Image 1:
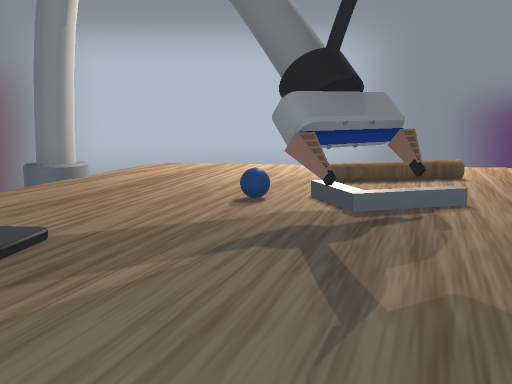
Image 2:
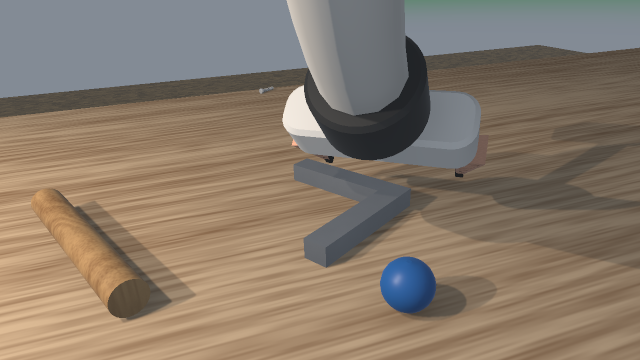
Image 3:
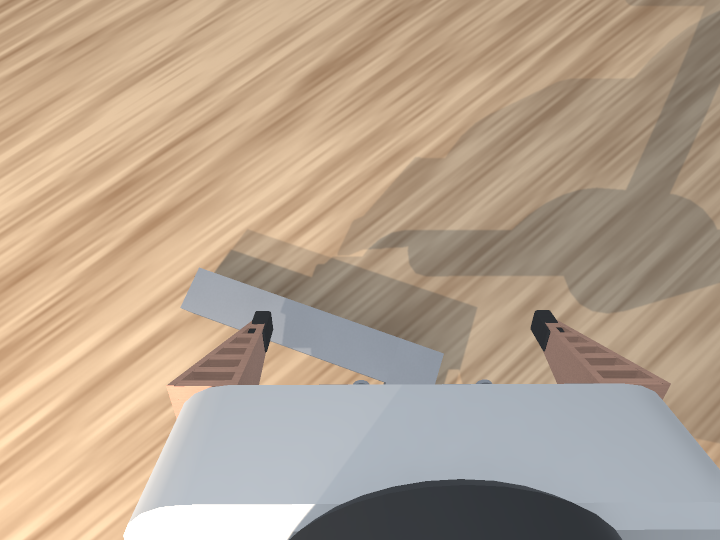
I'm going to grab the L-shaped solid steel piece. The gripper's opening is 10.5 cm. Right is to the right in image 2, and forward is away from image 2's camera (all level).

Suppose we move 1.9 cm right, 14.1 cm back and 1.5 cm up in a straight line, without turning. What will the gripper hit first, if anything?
Nothing
